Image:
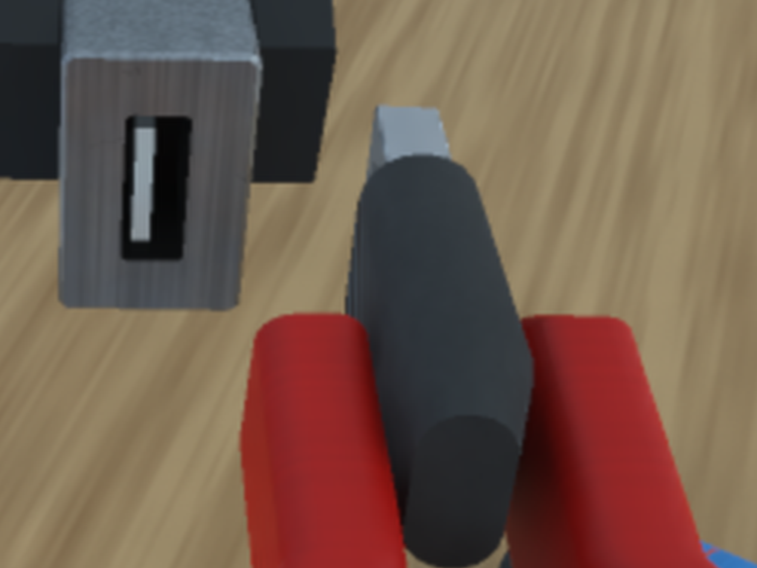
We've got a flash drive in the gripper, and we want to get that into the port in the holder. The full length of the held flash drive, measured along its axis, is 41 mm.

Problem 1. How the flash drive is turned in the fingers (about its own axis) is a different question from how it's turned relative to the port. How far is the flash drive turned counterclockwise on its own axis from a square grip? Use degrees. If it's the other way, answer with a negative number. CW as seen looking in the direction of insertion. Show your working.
Across its tip, its midline runs from [364, 183] to [427, 186]
Square in the fingers, that would run from [364, 183] to [427, 186]
So it's rolled about 0°
Final answer: 0
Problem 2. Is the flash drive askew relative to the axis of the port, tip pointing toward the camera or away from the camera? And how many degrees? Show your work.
Tip at [396, 184]
30 mm back along its center line: [437, 386]
If it were straight, that would be at [473, 435]
The difference has a component of 51.4 px toward the camera
At about 13.61 px/mm, that's 51.4 / 13.61 = 3.8 mm
Its tail end leans asin(3.8 / 30) = 7° that way, so its tip points away from the camera
Final answer: away, 7°
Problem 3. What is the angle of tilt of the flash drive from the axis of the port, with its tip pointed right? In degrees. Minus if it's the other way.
3
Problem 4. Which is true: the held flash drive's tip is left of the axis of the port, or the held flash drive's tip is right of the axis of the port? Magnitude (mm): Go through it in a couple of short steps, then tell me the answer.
Tip at [396, 184], port at [155, 190]
Gap along the axis ≈ 3.3 mm
Pushed straight in, it lands at [389, 163]
Its miss has a component of 235.5 px right
Scale that way ≈ 13.48 px/mm
Offset = 235.5 / 13.48 = 17.5 mm
Final answer: right, 17.5 mm
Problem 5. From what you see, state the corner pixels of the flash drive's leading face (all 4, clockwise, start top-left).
[374, 104], [438, 107], [416, 261], [355, 257]
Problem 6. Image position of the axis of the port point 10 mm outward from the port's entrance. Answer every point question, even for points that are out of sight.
[159, 259]
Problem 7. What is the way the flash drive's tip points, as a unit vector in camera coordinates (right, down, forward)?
[0.11, -0.52, 0.84]
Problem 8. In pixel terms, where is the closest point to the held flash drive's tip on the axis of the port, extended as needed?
[156, 212]
